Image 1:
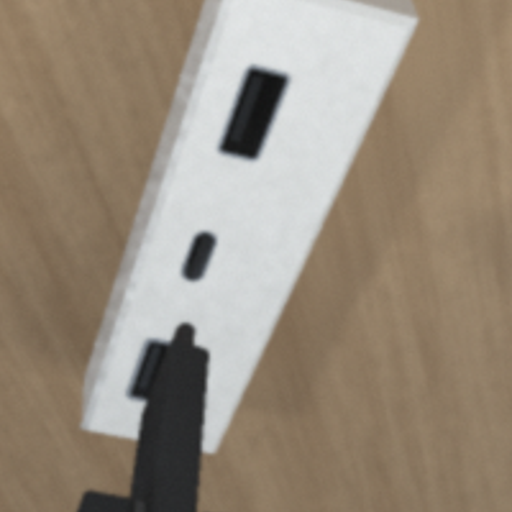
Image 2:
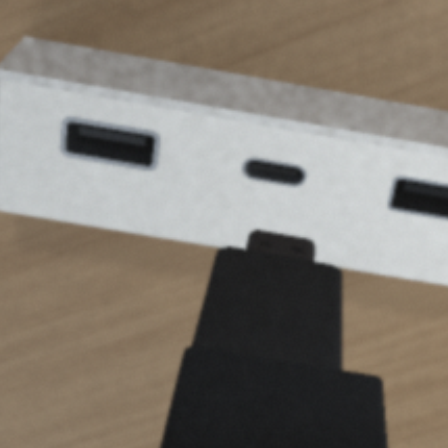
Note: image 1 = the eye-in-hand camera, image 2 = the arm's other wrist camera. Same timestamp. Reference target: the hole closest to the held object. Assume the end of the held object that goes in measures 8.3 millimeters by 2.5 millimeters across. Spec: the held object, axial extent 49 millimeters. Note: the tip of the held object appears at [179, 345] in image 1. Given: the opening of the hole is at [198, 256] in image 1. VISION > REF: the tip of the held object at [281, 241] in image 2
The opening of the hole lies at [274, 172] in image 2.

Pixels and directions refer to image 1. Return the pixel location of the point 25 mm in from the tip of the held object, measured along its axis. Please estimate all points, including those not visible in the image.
[162, 493]
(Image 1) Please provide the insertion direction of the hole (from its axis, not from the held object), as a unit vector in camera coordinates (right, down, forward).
[0.00, -0.70, 0.71]
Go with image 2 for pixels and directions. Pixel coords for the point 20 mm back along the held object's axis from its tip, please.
[268, 342]
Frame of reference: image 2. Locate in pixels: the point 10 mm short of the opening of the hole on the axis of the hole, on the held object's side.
[267, 209]
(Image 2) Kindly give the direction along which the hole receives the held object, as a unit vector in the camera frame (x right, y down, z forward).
[0.03, -0.41, 0.91]
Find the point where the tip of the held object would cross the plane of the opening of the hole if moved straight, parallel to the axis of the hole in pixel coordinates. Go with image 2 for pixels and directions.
[294, 151]
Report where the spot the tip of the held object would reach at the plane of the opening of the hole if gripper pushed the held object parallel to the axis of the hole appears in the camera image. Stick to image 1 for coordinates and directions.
[176, 238]
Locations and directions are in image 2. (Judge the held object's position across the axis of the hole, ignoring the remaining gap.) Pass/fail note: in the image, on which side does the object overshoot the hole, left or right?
Right
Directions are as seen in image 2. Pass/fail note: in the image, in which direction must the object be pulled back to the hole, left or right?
Left
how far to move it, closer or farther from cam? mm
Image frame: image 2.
farther, 3.9 mm
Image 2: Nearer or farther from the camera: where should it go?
farther
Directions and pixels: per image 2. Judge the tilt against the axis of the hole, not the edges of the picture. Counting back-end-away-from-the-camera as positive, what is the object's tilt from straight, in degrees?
-5 degrees
